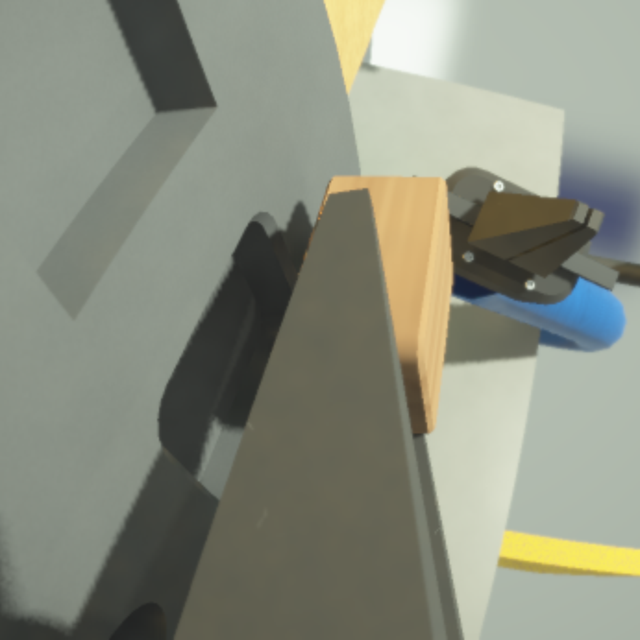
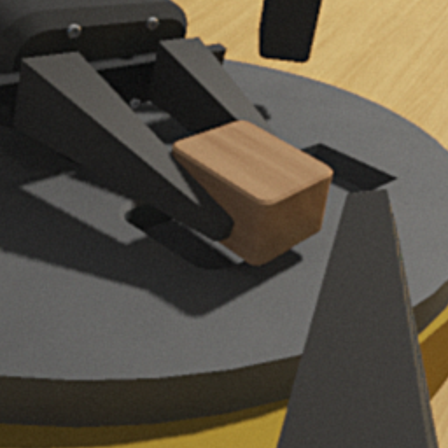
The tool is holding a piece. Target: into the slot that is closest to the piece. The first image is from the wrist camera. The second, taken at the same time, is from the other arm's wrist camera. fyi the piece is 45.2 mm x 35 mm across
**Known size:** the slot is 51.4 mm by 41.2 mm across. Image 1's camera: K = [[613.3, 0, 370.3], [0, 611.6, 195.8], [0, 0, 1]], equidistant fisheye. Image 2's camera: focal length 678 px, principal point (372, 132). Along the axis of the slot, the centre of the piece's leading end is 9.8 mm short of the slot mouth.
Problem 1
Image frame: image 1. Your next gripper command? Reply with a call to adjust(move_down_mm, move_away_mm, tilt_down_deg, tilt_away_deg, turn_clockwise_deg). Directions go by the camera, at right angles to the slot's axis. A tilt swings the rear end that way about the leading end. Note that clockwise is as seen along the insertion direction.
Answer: adjust(15.9, -10.6, 2, -5, 1)
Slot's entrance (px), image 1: (251, 367)
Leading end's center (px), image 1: (323, 299)
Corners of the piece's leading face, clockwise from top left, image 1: (330, 174), (354, 272), (318, 424), (278, 339)
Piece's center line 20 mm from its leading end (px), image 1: (417, 304)
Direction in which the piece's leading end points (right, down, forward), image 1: [-0.98, -0.01, 0.22]
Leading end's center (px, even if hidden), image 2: (245, 218)
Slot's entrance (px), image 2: (206, 220)
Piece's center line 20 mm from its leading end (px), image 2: (251, 169)
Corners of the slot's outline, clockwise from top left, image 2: (115, 209), (203, 179), (295, 231), (211, 271)
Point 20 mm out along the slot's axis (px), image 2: (210, 171)
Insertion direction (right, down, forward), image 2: [-0.16, 0.92, 0.36]
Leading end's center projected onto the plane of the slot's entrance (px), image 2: (242, 242)
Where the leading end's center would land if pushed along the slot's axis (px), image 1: (282, 296)
